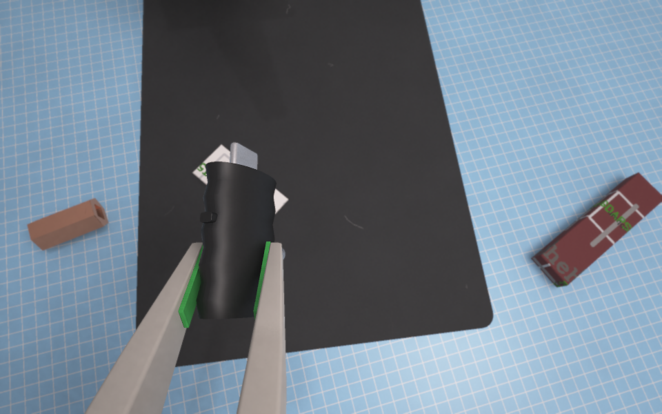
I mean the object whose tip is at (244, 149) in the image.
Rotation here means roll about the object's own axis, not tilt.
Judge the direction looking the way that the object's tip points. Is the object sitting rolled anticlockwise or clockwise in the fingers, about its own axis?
anticlockwise

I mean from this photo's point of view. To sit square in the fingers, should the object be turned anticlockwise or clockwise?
clockwise
